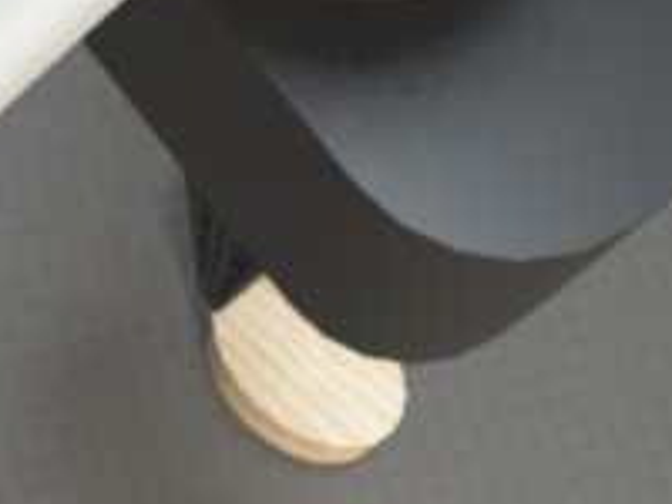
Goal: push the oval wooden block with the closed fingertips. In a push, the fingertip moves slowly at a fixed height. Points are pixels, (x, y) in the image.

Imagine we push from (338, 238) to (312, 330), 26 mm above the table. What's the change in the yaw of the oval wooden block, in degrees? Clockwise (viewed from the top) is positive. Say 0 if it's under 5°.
0
